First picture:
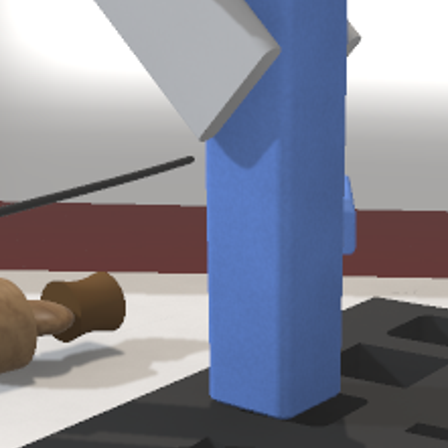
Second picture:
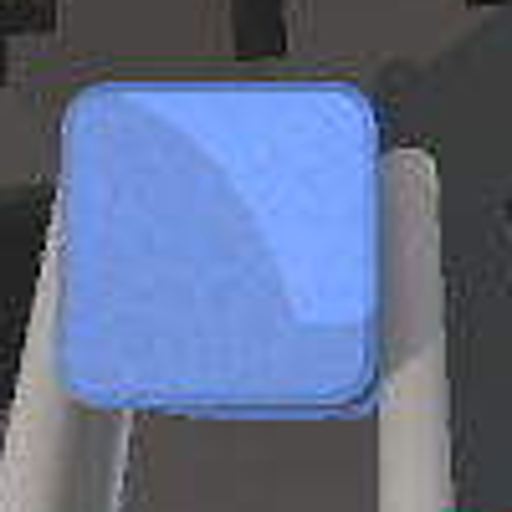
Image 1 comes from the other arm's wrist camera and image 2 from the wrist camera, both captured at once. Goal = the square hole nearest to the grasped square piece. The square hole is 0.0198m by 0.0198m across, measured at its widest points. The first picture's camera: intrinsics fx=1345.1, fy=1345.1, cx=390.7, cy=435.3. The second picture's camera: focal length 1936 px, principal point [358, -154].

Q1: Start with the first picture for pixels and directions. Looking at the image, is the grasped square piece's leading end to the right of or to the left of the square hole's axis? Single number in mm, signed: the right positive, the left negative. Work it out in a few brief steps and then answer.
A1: Tip at [275, 396], square hole at [304, 404]
Gap along the axis ≈ 0.7 mm
Pushed straight in, it lands at [275, 400]
Its miss has a component of 28.2 px to the left
Scale that way ≈ 5.22 px/mm
Offset = 28.2 / 5.22 = 5.4 mm
=> -5.4

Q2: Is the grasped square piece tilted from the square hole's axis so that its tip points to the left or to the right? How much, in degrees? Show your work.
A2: Tip at [275, 396]
50 mm back along its center line: [275, 134]
If it were straight, that would be at [278, 132]
The difference has a component of 2.0 px to the left
At about 5.61 px/mm, that's 2.0 / 5.61 = 0.4 mm
Its rear end leans asin(0.4 / 50) = 0° that way
=> 0°

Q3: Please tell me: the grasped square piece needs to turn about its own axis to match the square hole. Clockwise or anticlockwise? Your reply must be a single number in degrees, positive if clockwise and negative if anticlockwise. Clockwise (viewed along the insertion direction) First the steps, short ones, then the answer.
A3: Across its tip, its midline runs from [239, 386] to [313, 407]
Matched to the square hole, that would run from [237, 387] to [315, 405]
So it's rolled about 5° clockwise
=> -5

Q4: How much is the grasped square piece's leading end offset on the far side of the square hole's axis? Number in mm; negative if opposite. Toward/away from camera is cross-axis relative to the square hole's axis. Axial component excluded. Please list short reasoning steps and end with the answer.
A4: Tip at [275, 396], square hole at [304, 404]
Gap along the axis ≈ 0.7 mm
Pushed straight in, it lands at [275, 400]
Its miss has a component of 4.3 px further from the camera
Scale that way ≈ 1.67 px/mm
Offset = 4.3 / 1.67 = 2.6 mm
=> 2.6

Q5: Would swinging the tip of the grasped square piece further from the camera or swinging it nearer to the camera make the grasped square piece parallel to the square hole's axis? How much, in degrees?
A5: Nearer, 3°

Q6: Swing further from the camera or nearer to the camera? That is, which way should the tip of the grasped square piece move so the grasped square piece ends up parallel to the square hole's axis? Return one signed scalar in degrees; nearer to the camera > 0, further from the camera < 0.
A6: 3
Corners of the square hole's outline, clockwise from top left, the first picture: [231, 409], [287, 382], [373, 400], [322, 429]
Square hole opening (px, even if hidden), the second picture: [278, 269]
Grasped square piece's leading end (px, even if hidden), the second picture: [288, 324]
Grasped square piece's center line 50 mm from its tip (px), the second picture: [260, 291]
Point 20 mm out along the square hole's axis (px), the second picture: [259, 256]
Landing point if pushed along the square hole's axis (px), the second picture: [288, 324]

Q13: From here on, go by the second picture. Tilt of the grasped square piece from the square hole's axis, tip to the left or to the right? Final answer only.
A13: Left

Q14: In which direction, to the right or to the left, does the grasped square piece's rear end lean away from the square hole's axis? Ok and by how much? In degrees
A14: Right, 2°

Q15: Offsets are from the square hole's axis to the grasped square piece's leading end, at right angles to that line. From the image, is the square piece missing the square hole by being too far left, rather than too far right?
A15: No

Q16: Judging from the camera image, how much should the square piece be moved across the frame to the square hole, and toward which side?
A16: 1.2 mm toward the left
